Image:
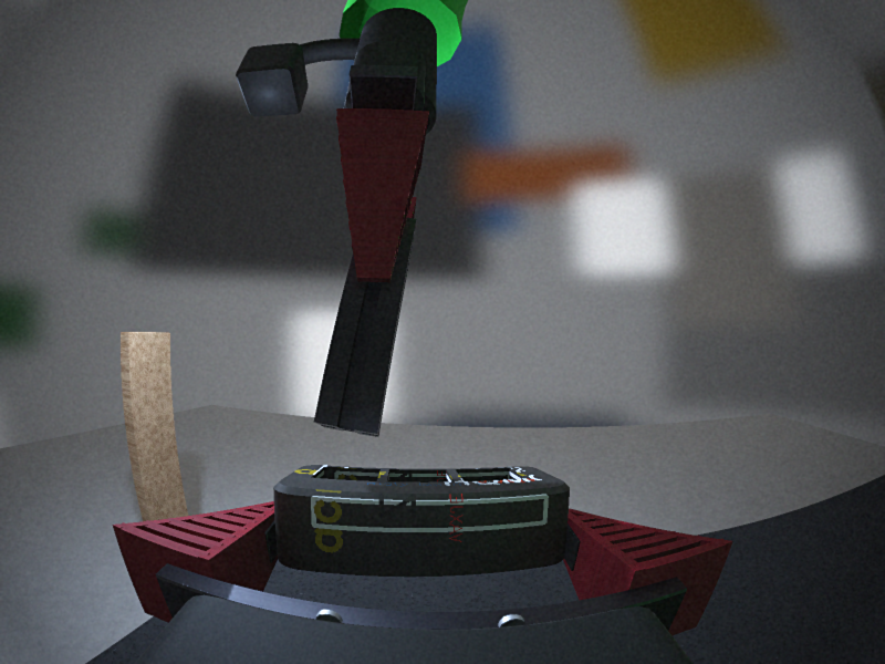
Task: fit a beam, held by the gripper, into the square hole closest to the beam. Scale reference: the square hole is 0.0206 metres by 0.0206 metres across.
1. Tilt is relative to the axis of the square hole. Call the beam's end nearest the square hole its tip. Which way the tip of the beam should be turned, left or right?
It should be turned to the right.
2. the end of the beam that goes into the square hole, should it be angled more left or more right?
right
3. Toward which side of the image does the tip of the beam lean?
Left
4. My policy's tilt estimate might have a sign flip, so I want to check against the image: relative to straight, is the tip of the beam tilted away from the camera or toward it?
The tip is tilted toward the camera.
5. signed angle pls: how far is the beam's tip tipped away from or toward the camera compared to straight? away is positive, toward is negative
-8°
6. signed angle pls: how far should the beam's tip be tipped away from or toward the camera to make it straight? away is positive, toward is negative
+8°
